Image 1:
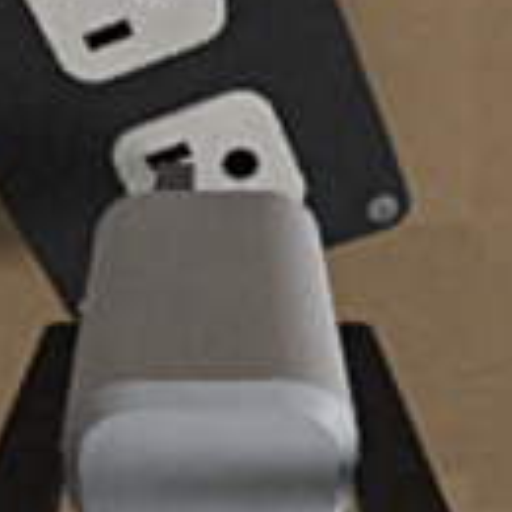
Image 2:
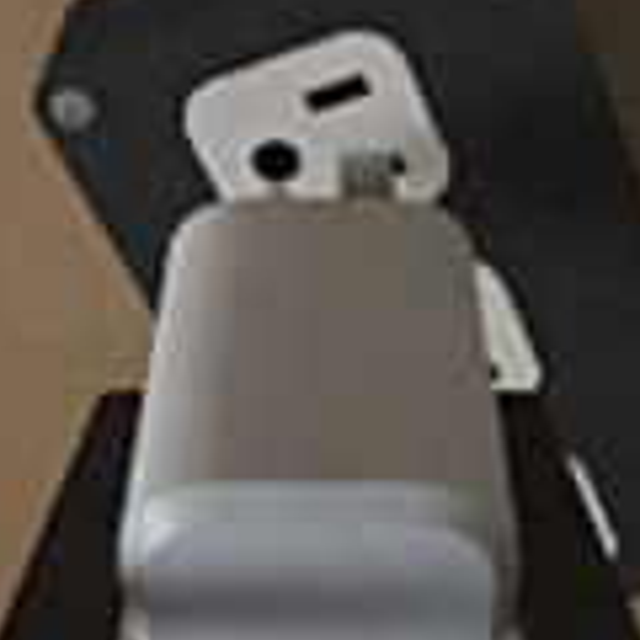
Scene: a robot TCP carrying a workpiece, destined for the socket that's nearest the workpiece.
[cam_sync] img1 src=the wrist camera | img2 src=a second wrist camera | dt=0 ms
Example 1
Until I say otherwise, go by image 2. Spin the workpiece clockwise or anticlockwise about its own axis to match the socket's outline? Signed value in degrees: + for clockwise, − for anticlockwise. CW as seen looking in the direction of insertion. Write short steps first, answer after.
Across its tip, its midline runs from x=255, y=197 to x=389, y=198
Matched to the socket, that would run from x=261, y=218 to x=385, y=177
So it's rolled about 23° clockwise
Answer: -23

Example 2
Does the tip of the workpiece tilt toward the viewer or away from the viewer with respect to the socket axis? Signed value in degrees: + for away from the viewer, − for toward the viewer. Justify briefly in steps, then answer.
If it were straight, the workpiece would be seen about 34° from end-on
It's seen about 35° from end-on
Its tail end leans 35 - 34 = 1° away from the viewer, so its tip points toward the viewer
Answer: -1
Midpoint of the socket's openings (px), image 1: x=209, y=175
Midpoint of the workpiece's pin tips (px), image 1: x=206, y=199
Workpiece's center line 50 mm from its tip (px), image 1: x=209, y=424
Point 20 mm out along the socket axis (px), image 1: x=209, y=243
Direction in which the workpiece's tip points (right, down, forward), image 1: [-0.01, -0.41, 0.91]
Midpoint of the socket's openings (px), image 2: x=319, y=146
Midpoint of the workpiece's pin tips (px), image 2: x=322, y=198
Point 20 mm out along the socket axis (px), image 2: x=318, y=239
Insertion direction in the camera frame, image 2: [0.00, -0.47, 0.88]
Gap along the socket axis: 9.7 mm
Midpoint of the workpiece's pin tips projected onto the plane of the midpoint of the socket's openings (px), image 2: x=322, y=155
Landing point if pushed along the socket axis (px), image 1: x=206, y=168
